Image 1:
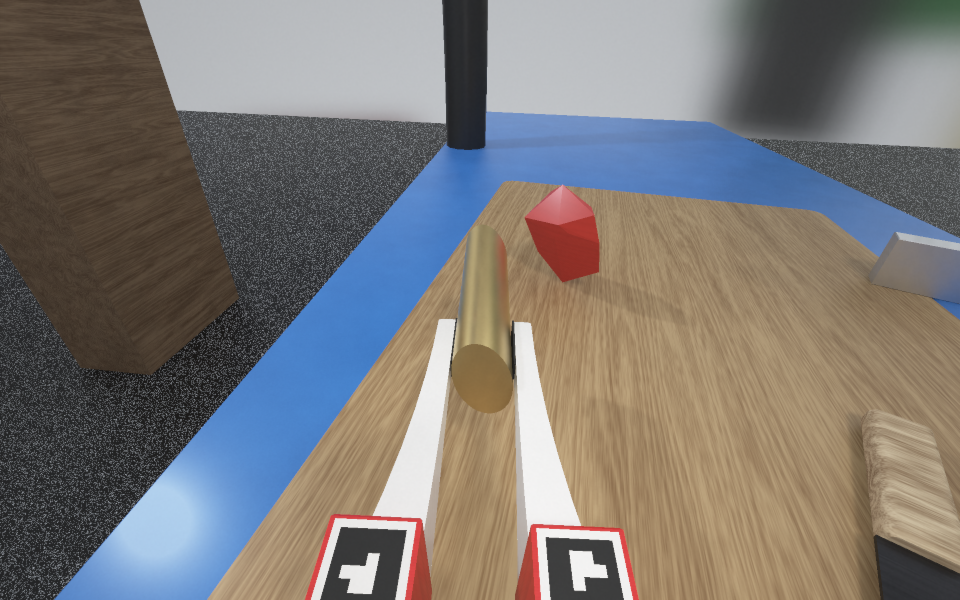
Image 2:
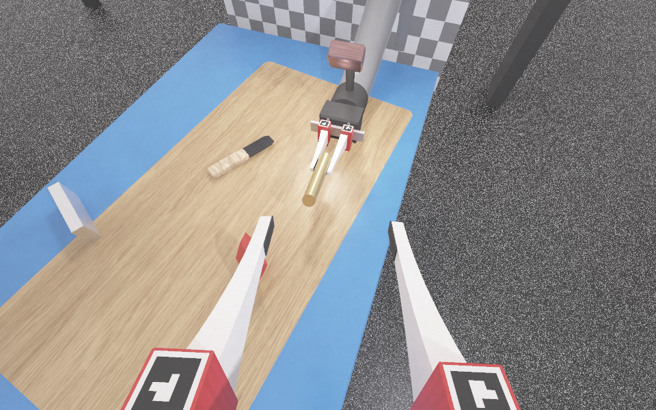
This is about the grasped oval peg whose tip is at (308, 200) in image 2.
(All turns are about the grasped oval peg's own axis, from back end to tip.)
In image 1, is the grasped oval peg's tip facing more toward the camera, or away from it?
away
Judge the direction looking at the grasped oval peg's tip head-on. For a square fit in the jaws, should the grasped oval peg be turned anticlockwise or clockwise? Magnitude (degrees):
anticlockwise, 13.8 deg
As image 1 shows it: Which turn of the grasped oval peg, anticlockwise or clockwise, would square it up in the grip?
clockwise
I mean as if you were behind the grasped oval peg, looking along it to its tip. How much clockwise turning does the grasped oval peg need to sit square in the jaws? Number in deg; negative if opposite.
+13.8
